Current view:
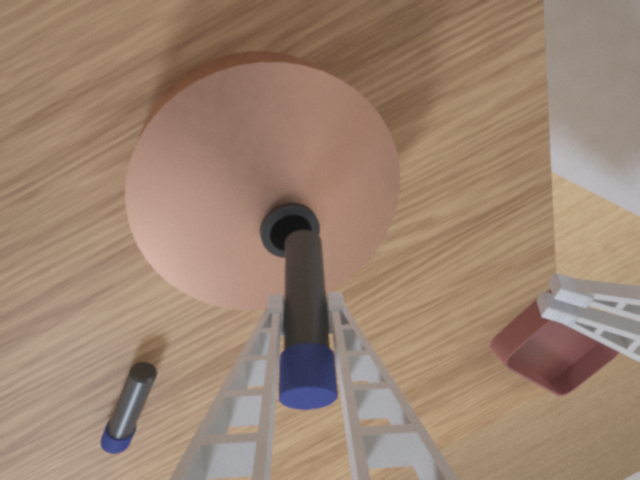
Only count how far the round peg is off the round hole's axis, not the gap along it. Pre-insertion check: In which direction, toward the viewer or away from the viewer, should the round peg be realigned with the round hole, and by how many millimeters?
Away from the viewer, 1.5 mm

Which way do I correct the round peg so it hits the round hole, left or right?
left

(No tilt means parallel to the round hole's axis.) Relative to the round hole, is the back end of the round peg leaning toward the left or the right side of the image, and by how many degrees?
Toward the left side, 15 degrees

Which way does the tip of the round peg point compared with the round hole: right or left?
Right

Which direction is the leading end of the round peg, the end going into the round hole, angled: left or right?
right

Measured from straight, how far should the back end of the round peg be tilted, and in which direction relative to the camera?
10°, toward the camera
